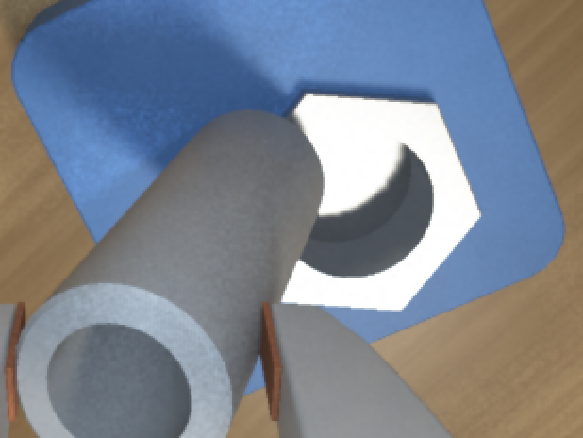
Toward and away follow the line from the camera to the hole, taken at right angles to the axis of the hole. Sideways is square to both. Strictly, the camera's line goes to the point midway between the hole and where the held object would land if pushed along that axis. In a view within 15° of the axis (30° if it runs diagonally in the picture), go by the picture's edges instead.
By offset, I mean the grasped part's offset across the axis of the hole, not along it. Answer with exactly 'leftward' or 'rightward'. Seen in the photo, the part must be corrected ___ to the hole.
rightward

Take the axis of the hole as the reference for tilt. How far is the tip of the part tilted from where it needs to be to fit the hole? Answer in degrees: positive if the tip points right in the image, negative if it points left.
+15°

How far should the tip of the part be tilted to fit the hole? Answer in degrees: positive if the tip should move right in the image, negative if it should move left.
-15°

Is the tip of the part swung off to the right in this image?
Yes.

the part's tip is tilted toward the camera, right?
no

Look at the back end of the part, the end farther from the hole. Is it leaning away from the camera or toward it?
Toward it

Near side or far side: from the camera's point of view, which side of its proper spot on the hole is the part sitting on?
Near side

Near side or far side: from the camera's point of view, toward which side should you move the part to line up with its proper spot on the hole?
Far side
